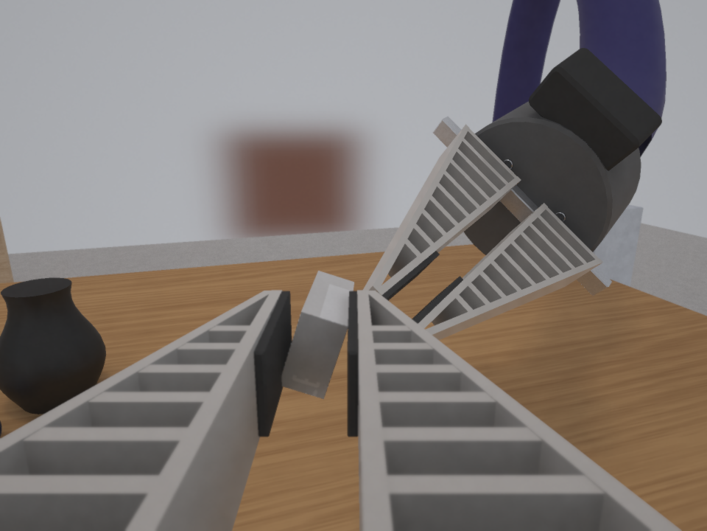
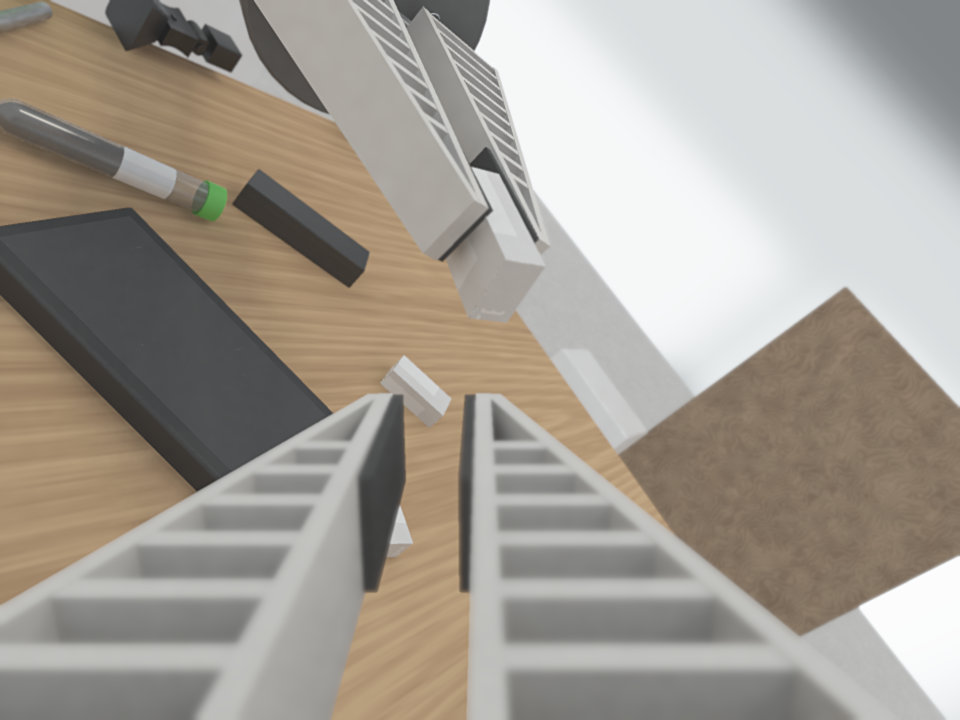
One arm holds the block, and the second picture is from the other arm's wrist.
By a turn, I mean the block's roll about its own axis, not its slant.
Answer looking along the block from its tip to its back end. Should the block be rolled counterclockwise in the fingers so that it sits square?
no

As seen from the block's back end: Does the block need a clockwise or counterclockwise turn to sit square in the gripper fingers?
counterclockwise

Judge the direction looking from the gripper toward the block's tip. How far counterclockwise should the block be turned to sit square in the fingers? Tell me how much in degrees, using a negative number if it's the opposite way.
+18

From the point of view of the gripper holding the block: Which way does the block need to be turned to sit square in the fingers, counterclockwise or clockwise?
counterclockwise

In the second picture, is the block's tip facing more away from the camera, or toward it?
toward
